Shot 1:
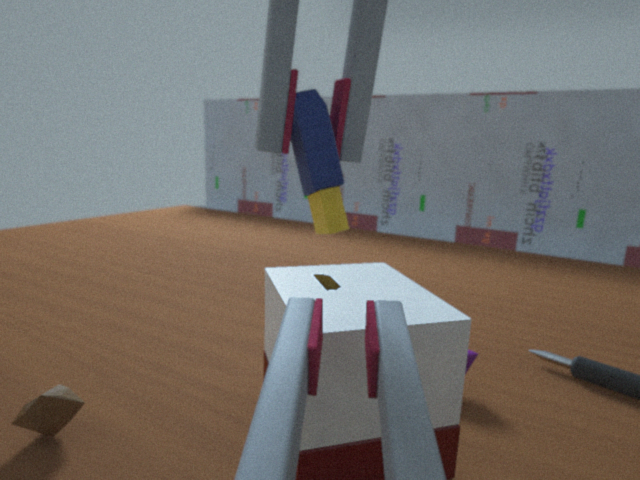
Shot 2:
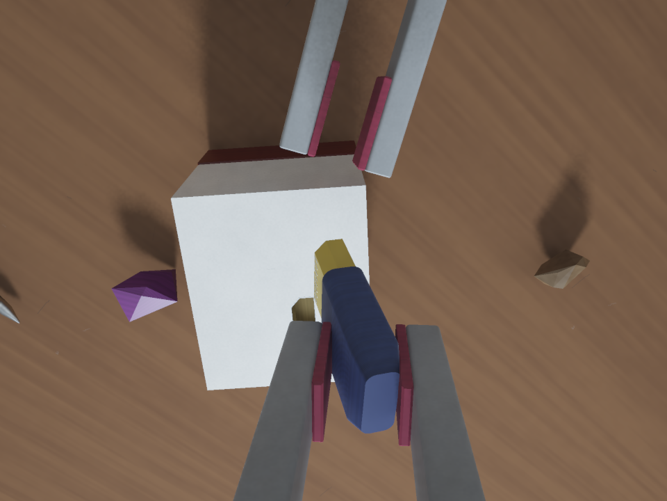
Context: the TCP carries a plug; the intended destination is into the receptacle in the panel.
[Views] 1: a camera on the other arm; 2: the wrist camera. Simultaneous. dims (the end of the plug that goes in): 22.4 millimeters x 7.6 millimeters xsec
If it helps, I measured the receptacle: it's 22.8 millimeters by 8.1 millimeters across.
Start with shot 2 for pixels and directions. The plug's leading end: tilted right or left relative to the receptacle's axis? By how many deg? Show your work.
Leading end at (327, 273)
30 mm back along its center line: (358, 349)
If it were straight, that would be at (329, 331)
The difference has a component of 29.9 px right
At about 4.34 px/mm, that's 29.9 / 4.34 = 6.9 mm
Its tail end leans asin(6.9 / 30) = 13° that way, so its leading end points left
=> 13° left
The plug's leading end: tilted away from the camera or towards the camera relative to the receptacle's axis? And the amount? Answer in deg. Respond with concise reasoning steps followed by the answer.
Leading end at (327, 273)
30 mm back along its center line: (358, 349)
If it were straight, that would be at (329, 331)
The difference has a component of 21.3 px away from the camera
At about 3.7 px/mm, that's 21.3 / 3.7 = 5.8 mm
Its tail end leans asin(5.8 / 30) = 11° that way, so its leading end points towards the camera
=> 11° towards
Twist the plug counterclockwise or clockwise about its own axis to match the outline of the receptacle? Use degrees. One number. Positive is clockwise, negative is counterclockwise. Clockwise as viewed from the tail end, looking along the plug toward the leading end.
-4
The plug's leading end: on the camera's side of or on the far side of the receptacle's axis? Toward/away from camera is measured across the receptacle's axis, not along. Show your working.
Shot 2: leading end at (327, 273), receptacle at (304, 326)
Shot 1: leading end at (332, 231), receptacle at (327, 281)
Let g be the gap along the axis, d the offset away from shot 2's camera, and s the offset to the right in shot 2
s ≈ 6.9 mm
In shot 2 it looks -14.8 mm out along the axis: 0.52 g + 0.85 d - 0.03 s = -14.8
In shot 1 it looks 17.3 mm out along the axis: 0.95 g + 0.3 d - 0.07 s = 17.3
Solving: g = 29.9 mm, d = -35.5 mm
=> camera's side
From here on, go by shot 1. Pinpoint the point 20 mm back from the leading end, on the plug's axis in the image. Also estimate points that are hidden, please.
(319, 174)
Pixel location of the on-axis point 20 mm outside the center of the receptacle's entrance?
(328, 237)
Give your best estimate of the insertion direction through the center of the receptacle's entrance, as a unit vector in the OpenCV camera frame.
[-0.03, 0.98, 0.22]
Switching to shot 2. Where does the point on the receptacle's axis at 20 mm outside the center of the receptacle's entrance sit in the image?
(303, 359)
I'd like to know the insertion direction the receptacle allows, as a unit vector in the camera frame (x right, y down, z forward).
[-0.03, -0.40, 0.92]
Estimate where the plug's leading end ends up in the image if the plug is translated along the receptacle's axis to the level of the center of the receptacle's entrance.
(325, 233)
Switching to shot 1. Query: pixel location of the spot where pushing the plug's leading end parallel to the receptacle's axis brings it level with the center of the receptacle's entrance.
(329, 312)
